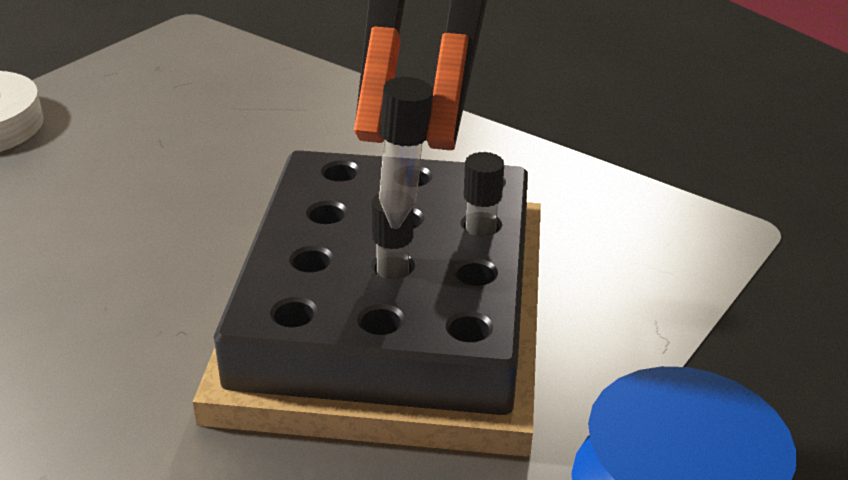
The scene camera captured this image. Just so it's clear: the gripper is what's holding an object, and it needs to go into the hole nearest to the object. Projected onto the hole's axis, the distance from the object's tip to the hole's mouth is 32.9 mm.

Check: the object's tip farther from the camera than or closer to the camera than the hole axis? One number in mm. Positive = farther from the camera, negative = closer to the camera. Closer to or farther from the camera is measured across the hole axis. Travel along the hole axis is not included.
1.6

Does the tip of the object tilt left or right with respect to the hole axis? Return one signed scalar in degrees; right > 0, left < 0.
-5

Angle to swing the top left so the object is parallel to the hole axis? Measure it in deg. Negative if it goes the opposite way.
5

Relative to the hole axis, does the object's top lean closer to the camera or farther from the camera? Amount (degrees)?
Closer, 1 degree

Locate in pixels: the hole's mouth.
(380, 319)

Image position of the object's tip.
(395, 226)

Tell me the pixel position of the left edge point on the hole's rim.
(360, 319)

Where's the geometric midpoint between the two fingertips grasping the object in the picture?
(404, 141)

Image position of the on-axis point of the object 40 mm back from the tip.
(407, 101)

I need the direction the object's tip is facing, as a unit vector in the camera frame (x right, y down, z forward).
[-0.09, 0.79, 0.60]

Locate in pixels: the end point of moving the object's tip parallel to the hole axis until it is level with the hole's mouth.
(395, 315)

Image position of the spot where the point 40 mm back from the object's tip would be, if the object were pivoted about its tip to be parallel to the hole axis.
(394, 100)
